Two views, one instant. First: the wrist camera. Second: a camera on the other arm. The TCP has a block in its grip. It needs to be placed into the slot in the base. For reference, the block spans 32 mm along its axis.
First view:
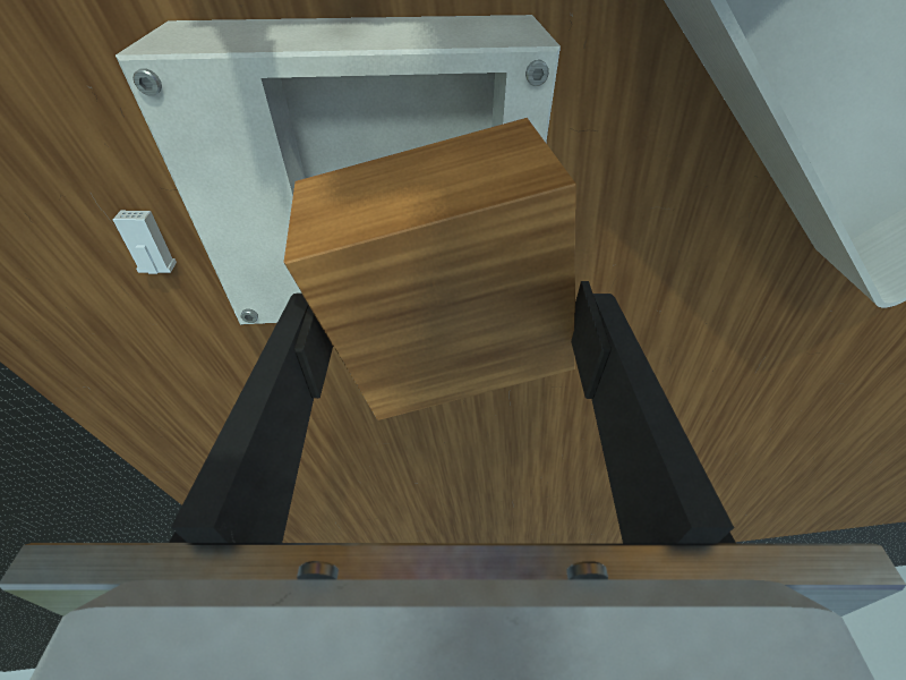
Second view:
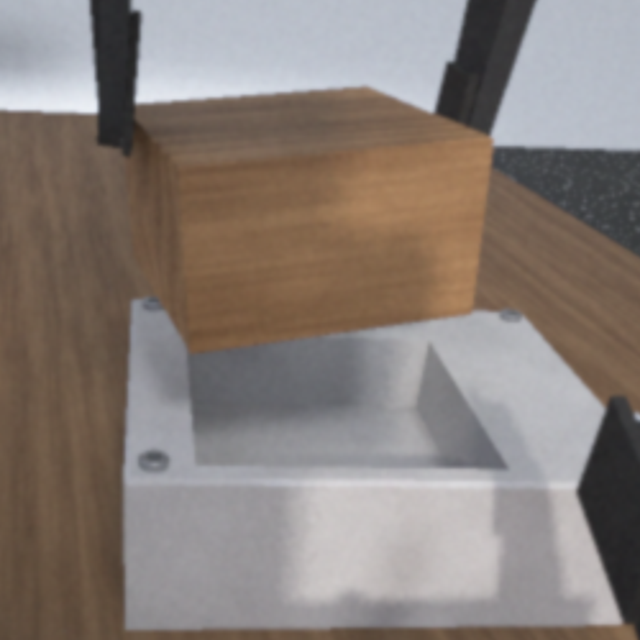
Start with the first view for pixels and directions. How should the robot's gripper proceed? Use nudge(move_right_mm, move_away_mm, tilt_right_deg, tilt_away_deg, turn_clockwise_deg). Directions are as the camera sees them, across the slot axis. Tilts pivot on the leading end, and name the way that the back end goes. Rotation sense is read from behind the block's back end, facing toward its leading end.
nudge(-10.8, -5.0, -5, 0, 11)

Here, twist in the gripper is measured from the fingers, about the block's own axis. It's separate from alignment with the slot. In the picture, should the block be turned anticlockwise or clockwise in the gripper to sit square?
clockwise

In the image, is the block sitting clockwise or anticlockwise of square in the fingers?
anticlockwise
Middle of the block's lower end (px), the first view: x=436, y=245
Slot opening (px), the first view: x=396, y=189
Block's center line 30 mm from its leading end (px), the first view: x=455, y=319
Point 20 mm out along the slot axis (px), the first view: x=395, y=225
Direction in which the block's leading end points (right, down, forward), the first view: [-0.17, -0.71, 0.68]
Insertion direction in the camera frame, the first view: [-0.08, -0.72, 0.69]
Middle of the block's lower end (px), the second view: x=288, y=284
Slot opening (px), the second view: x=329, y=393
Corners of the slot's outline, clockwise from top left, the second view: x=185, y=333, x=429, y=340, x=509, y=469, x=195, y=465
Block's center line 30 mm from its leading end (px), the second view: x=289, y=132
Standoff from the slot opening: 23 mm
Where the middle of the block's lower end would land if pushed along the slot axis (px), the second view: x=278, y=382
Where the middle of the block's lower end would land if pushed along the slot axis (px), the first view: x=432, y=203

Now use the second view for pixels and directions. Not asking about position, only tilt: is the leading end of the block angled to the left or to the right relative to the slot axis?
Right
